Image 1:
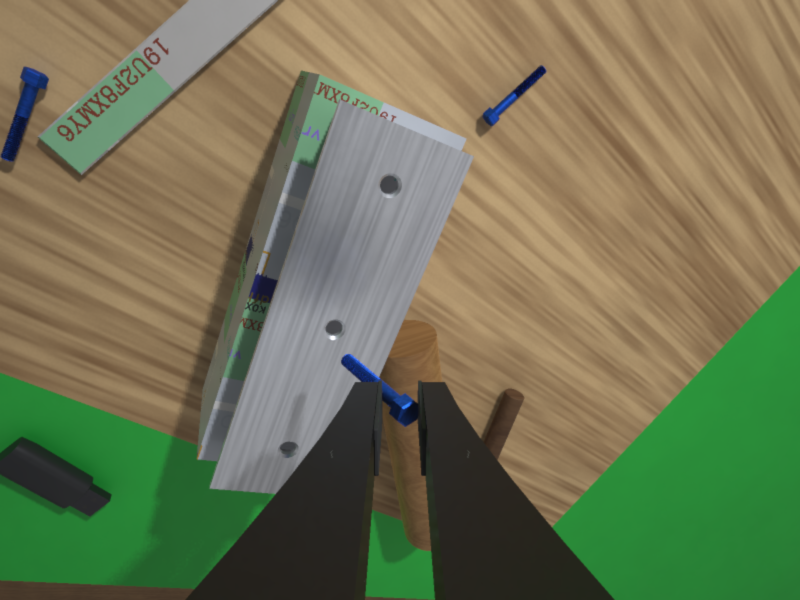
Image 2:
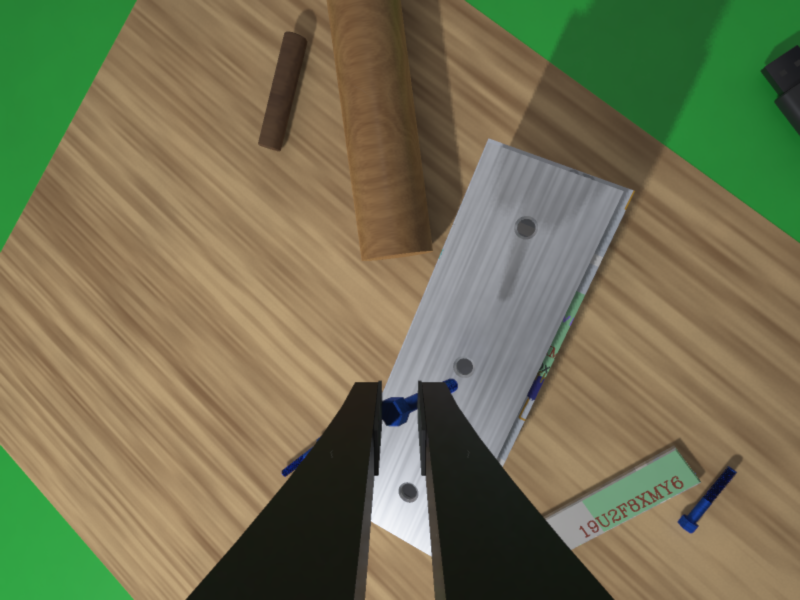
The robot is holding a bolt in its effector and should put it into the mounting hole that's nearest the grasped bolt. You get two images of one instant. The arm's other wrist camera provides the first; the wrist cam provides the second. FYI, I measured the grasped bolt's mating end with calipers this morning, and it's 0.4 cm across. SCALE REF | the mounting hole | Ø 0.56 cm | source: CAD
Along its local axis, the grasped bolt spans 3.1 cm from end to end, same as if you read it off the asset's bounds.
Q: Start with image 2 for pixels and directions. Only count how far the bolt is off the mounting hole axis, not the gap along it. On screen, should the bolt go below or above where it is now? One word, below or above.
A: above
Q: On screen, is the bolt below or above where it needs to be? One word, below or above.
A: below
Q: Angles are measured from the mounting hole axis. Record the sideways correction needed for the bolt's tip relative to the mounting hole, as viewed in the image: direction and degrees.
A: Left, 18°
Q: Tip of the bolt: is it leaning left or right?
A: Right.
